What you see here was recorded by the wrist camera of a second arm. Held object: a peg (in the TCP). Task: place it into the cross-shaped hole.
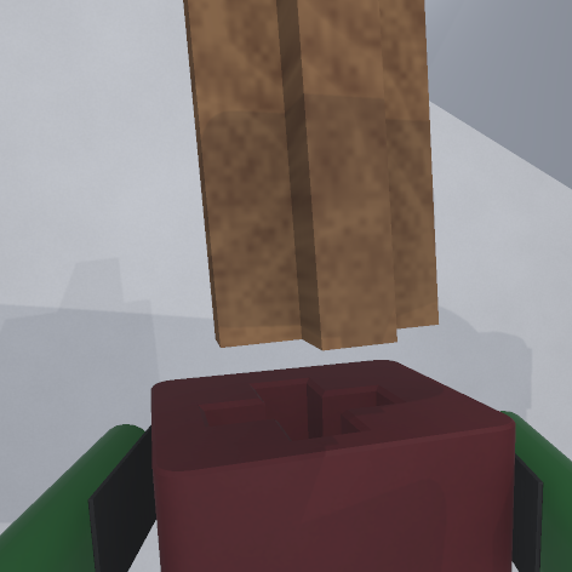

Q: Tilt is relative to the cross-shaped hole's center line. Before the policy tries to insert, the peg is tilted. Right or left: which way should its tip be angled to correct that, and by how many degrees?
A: Left, 2.3 degrees
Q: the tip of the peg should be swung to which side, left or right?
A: left
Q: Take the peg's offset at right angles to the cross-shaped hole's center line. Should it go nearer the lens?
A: No
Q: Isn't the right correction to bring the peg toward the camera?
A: No
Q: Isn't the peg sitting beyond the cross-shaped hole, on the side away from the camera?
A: No
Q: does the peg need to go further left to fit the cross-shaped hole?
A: yes
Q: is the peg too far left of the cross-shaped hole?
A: no
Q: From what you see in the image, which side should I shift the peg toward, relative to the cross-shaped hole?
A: The left
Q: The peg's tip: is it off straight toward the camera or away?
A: Toward, by 2.1°.
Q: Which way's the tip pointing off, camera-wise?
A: Toward the camera.
